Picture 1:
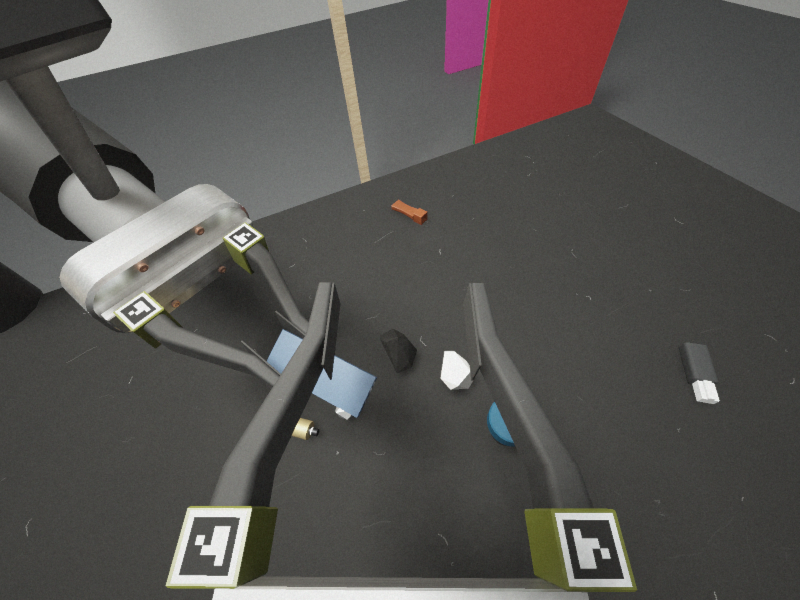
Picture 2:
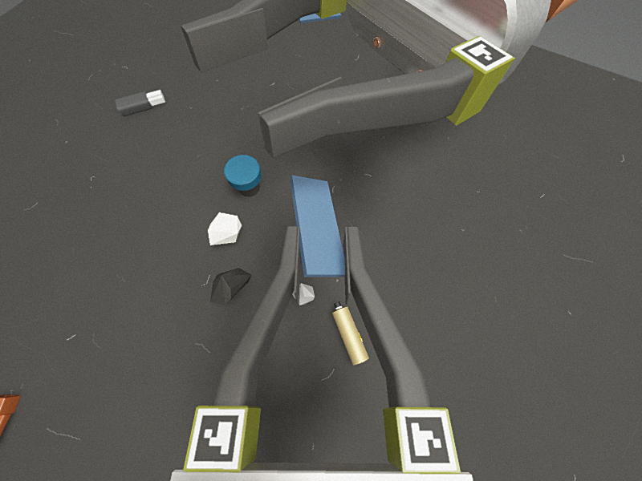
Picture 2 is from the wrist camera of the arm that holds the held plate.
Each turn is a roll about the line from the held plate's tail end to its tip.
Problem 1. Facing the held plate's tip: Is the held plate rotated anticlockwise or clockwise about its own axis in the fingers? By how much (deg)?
Anticlockwise, 25°

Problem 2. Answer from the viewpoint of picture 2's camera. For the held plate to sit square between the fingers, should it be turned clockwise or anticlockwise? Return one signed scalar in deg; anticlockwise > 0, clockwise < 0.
25

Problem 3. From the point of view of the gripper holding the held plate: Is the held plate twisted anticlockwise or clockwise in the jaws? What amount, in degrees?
Clockwise, 25°
